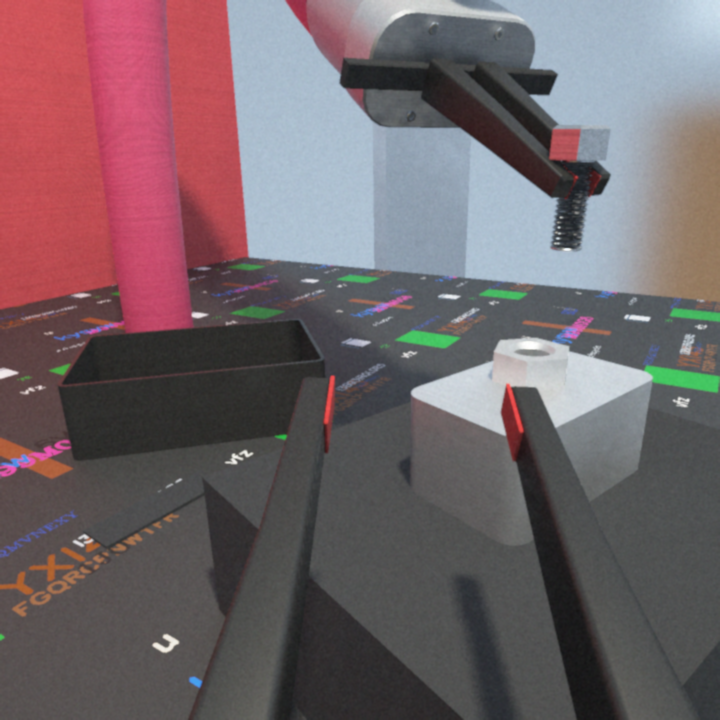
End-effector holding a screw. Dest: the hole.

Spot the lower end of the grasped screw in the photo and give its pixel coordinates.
[565, 248]

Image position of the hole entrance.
[531, 349]

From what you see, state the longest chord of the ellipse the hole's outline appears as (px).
37 px

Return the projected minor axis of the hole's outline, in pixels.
11 px

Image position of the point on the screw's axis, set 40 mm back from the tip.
[581, 134]

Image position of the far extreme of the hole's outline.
[532, 343]

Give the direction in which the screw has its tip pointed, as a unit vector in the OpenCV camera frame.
[0.00, 0.92, 0.38]

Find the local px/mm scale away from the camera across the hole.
0.8

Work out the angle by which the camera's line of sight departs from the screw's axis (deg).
80°

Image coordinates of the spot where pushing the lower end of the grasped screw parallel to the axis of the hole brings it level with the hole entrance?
[556, 339]

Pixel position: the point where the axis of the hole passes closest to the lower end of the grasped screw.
[540, 254]

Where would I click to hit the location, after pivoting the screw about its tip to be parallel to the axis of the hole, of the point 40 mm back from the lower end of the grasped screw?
[577, 134]

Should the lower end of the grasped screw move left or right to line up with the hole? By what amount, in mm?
left, 8.8 mm

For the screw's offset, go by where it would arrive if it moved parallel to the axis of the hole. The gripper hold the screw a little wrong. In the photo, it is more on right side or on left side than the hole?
Right side

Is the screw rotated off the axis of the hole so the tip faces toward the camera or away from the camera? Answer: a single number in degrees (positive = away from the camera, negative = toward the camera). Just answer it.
2

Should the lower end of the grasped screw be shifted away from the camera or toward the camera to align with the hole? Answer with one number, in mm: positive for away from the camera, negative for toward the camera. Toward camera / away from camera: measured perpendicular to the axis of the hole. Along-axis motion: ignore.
-14.4

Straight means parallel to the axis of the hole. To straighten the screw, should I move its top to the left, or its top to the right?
Top to the left

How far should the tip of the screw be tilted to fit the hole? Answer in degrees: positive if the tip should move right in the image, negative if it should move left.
+2°
